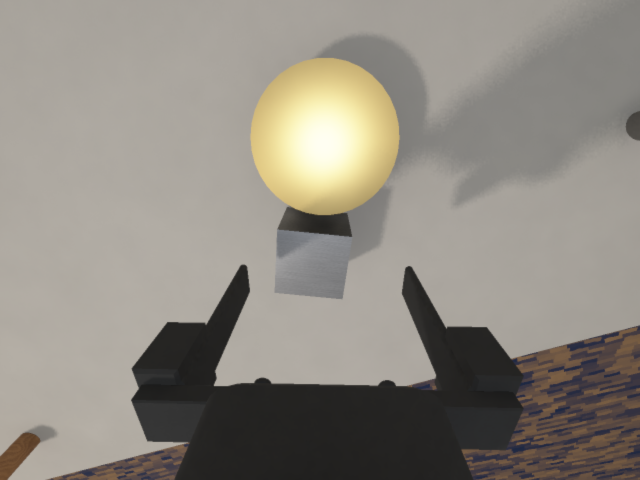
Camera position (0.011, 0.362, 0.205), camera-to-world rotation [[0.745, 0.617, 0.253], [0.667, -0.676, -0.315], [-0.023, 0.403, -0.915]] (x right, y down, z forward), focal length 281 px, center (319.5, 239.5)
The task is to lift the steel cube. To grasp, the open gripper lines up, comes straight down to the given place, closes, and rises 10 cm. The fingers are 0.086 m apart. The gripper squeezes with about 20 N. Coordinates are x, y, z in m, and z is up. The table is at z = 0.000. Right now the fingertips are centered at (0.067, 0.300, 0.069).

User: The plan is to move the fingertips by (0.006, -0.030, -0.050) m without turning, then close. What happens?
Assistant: It's held firmly, and lifts cleanly.
